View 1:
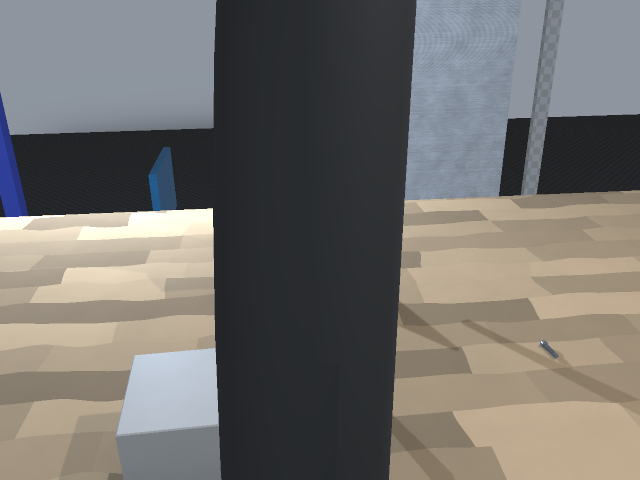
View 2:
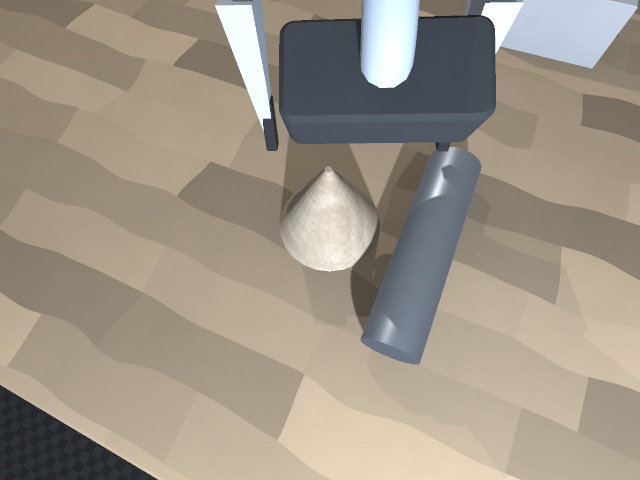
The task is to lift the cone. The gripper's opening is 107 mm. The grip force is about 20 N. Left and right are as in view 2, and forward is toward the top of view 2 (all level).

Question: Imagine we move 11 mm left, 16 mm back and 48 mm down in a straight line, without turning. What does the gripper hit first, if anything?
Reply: The solid steel rod
